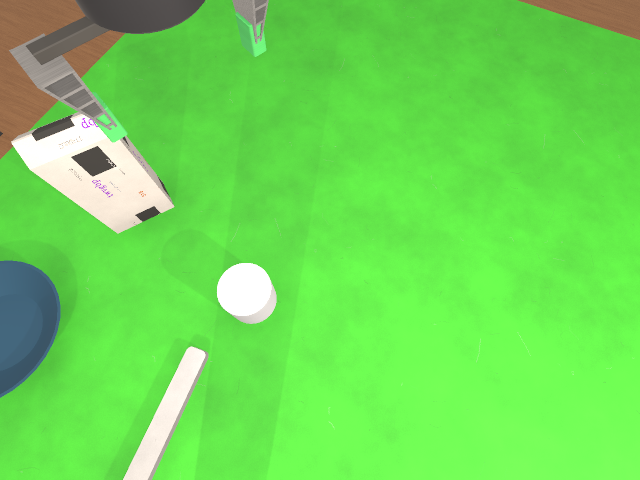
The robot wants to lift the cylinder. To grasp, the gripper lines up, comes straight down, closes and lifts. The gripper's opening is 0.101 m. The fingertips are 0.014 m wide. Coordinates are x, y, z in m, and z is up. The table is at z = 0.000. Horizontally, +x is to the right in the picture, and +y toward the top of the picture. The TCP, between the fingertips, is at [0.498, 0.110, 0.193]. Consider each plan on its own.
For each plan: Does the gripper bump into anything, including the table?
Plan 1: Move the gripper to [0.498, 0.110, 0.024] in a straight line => No
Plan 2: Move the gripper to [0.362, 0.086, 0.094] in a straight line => Yes
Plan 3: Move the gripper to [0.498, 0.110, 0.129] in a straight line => No
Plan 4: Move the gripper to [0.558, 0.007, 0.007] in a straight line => Yes
